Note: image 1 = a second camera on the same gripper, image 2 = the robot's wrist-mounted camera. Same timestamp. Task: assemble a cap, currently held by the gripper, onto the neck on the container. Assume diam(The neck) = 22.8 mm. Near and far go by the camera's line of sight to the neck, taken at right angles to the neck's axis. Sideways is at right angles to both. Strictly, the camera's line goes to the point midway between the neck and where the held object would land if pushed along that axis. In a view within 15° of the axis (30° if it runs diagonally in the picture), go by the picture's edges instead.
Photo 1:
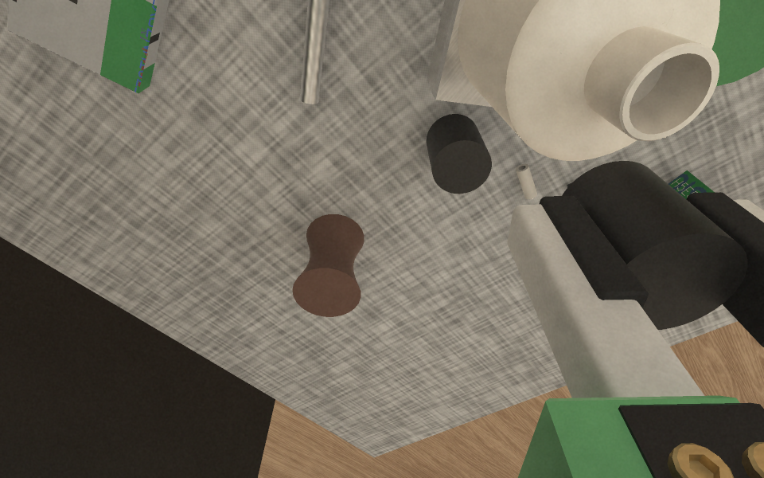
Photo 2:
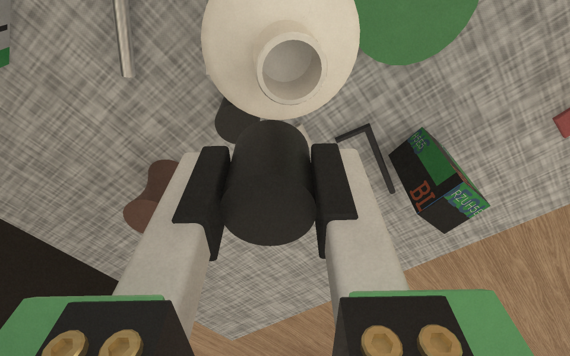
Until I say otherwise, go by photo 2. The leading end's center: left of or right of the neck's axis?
left

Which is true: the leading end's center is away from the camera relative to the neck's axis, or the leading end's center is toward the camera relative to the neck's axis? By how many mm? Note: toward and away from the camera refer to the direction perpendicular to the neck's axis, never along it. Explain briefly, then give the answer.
Photo 2: leading end at [272, 153], neck at [292, 71]
Photo 1: leading end at [606, 206], neck at [669, 96]
Let g be the gap along the axis, d the offset away from photo 2's camera, and s the offset to the right in photo 2
s ≈ -13.3 mm
In photo 2 it looks 22.4 mm out along the axis: 0.36 g + 0.92 d + 0.17 s = 22.4
In photo 1 it looks 5.1 mm out along the axis: 0.7 g + 0.41 d + 0.58 s = 5.1
Solving: g = 3.4 mm, d = 25.5 mm
Answer: away, 25.5 mm

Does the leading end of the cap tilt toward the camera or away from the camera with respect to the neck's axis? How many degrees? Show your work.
If it were straight, the cap would be seen about 34° from end-on
It's seen about 31° from end-on
Its rear end leans 34 - 31 = 3° toward the camera, so its leading end points away from the camera
Answer: away, 3 deg
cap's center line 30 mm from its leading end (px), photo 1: [670, 281]
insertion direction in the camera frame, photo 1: [-0.13, -0.62, 0.78]
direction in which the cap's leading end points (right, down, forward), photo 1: [0.00, -0.59, 0.81]
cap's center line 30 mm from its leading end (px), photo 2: [268, 209]
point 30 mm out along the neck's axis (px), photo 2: [310, 115]
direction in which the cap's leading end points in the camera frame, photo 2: [0.00, -0.59, 0.81]
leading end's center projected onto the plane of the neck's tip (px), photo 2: [271, 148]
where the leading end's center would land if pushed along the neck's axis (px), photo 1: [600, 199]
